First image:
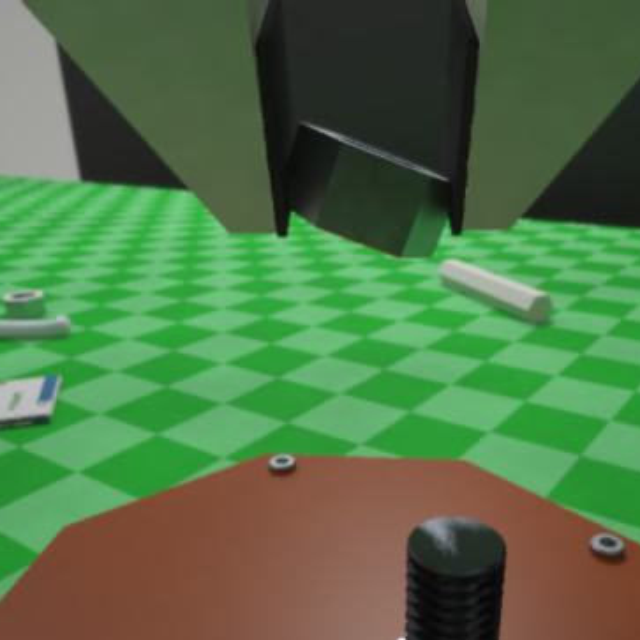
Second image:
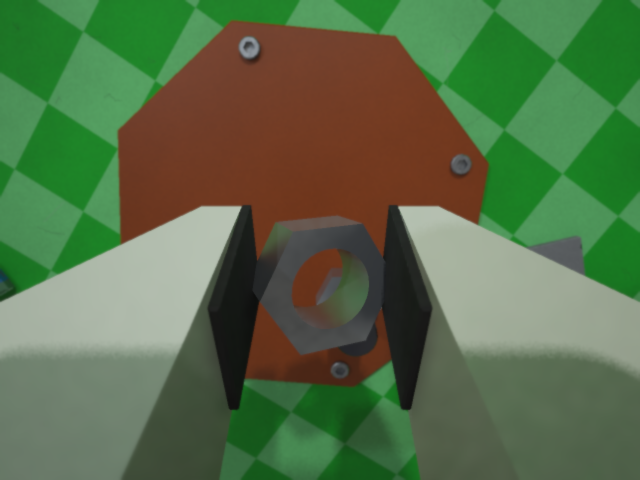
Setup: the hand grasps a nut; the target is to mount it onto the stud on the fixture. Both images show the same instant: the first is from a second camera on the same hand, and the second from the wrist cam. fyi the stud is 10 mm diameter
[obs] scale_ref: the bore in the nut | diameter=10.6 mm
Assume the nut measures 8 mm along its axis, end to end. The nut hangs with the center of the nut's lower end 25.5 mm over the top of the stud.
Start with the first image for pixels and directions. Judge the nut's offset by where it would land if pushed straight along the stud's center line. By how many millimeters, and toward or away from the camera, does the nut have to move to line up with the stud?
22.8 mm toward the camera.
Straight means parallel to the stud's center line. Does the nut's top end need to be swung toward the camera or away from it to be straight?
The top end needs to be swung toward the camera.
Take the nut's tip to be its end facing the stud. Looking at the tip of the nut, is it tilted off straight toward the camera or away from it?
Toward
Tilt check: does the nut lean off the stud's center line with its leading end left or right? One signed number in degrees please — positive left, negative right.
+20.6
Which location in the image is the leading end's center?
(355, 231)
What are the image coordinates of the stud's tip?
(456, 542)
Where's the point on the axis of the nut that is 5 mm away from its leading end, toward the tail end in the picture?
(370, 186)
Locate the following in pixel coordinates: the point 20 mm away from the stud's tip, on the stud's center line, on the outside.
(466, 344)
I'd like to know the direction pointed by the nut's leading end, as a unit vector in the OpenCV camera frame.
[-0.34, 0.86, 0.37]
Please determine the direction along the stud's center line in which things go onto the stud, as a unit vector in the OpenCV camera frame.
[0.01, 0.91, 0.43]
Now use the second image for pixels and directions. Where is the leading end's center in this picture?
(309, 272)
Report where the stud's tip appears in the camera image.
(356, 337)
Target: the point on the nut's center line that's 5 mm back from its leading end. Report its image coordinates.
(321, 281)
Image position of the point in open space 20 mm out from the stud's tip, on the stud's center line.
(366, 391)
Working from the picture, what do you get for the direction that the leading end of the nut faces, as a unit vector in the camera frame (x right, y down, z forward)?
[-0.35, -0.18, 0.92]
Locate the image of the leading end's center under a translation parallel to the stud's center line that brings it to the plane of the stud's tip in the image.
(312, 235)
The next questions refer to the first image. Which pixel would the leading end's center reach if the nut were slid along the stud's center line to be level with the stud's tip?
(359, 436)
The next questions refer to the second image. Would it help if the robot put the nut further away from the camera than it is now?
Yes
